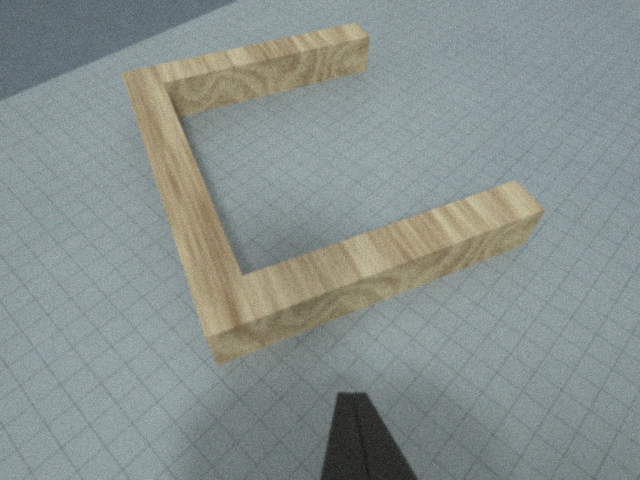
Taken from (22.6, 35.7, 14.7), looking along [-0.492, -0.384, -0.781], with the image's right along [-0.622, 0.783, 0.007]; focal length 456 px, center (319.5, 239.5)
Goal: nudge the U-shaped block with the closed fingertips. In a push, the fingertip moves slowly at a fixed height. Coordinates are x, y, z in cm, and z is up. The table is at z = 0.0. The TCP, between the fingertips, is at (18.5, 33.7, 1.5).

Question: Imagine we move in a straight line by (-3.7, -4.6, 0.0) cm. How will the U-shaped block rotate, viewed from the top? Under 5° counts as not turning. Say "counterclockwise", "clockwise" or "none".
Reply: none

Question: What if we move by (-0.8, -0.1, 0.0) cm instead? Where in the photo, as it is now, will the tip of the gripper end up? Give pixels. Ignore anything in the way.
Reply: (364, 381)
